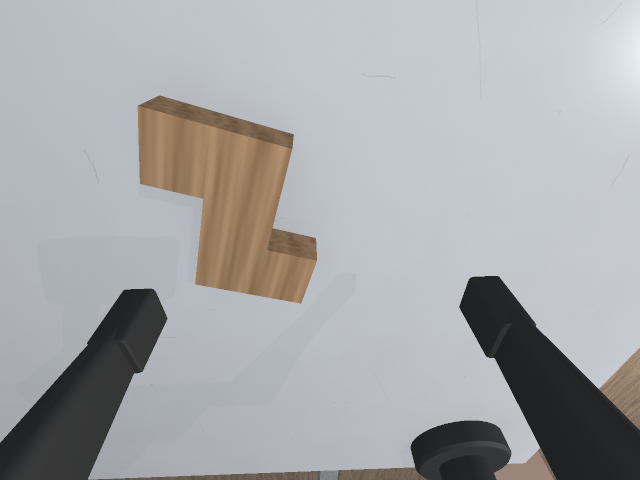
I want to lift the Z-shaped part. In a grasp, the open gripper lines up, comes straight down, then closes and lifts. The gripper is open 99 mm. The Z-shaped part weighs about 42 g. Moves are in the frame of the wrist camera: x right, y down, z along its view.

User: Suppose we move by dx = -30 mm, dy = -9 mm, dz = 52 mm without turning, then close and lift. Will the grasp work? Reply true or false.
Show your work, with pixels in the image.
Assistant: Open fingertips: (157, 263) and (355, 256)
Their height above the table: 10 mm
Way in: clear.
The fingers overlap it by 9 mm from their tips.
Width at the pads: 59 mm
Once gripped, the pads press on it about 10° from head-on.
Weight: about 42 g
Center of mass: (240, 214), 26 mm horizontally from the middle of where it's gripped
The pads can hold that.
Answer: true

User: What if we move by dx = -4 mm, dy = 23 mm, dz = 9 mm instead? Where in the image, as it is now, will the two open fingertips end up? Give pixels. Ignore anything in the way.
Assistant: (163, 363) and (439, 352)

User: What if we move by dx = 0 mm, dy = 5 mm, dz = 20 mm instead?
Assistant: (189, 306) and (439, 297)

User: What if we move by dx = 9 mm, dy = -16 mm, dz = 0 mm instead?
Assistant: (189, 255) and (489, 245)

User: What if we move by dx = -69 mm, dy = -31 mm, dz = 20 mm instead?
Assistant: (12, 215) and (266, 207)

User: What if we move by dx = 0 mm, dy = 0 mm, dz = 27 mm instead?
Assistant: (195, 290) and (433, 281)

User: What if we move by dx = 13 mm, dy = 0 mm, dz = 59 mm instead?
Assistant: (245, 280) and (434, 273)

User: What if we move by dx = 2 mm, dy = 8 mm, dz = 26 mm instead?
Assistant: (201, 310) and (439, 300)
